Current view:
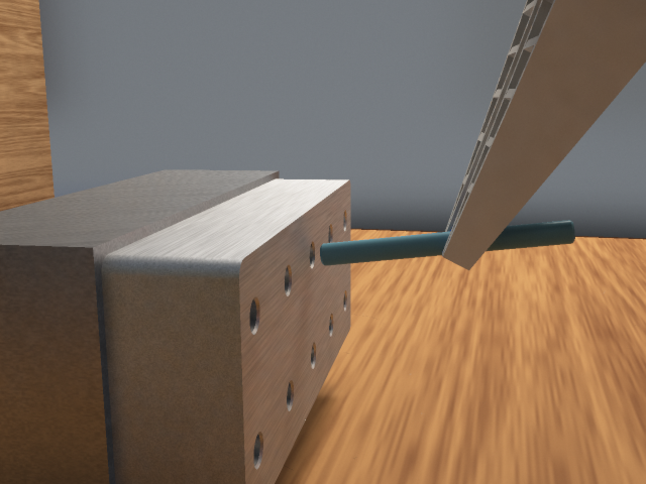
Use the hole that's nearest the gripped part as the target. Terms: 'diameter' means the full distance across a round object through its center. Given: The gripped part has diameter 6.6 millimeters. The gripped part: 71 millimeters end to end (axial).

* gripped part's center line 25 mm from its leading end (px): (406, 247)
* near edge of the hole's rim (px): (310, 255)
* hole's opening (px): (312, 255)
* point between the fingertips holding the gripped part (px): (454, 257)
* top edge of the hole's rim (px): (312, 243)
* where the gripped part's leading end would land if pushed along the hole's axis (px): (312, 254)
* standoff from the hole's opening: 2.8 mm
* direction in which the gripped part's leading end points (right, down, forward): [-0.97, 0.09, 0.20]
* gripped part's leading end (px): (321, 255)
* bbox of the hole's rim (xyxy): [310, 243, 314, 266]
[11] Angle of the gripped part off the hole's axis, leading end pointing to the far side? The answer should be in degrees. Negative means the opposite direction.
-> 1
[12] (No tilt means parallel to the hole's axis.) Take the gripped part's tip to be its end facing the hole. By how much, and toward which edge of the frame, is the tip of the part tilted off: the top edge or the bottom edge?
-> 7° toward the bottom edge
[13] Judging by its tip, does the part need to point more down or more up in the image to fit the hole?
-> up
